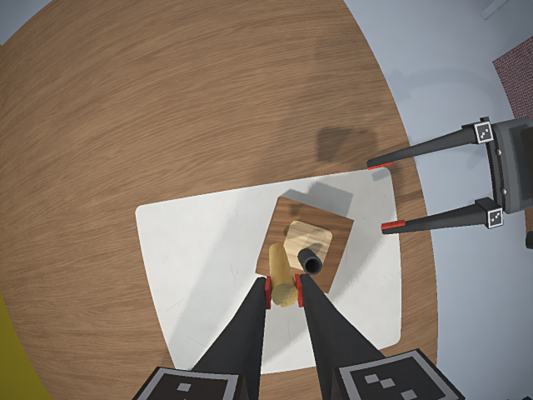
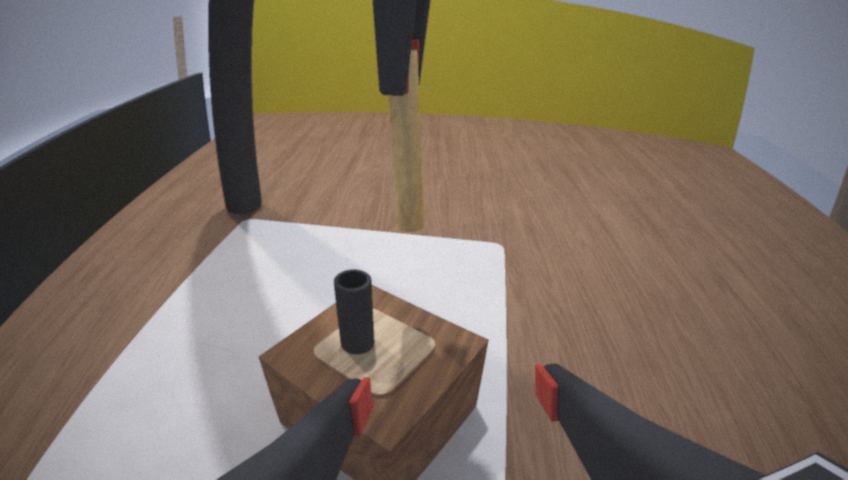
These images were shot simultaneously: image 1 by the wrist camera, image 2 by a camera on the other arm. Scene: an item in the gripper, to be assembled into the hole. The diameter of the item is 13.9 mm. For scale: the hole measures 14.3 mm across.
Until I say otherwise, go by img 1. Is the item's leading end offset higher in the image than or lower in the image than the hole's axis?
higher

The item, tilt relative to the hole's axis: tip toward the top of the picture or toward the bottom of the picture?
up

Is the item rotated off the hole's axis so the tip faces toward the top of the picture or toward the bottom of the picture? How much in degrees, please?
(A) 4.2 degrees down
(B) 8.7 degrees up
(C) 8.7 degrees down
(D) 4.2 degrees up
D

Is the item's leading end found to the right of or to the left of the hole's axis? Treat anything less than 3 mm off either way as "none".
left

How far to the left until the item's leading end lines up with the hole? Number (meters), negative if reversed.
-0.034
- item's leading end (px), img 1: (277, 250)
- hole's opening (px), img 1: (312, 265)
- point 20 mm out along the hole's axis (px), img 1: (316, 271)
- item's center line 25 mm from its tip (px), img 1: (278, 259)
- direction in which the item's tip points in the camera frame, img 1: [0.00, -0.06, 1.00]
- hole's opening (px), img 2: (352, 279)
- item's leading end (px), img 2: (411, 225)
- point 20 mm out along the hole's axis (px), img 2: (349, 243)
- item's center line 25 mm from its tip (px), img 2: (408, 180)
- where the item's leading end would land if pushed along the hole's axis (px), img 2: (410, 250)
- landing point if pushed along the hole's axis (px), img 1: (276, 247)

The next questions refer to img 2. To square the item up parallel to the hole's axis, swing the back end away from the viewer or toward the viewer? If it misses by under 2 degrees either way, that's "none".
none

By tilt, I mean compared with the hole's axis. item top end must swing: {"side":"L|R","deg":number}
{"side":"R","deg":4.0}

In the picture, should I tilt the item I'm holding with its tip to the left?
Yes
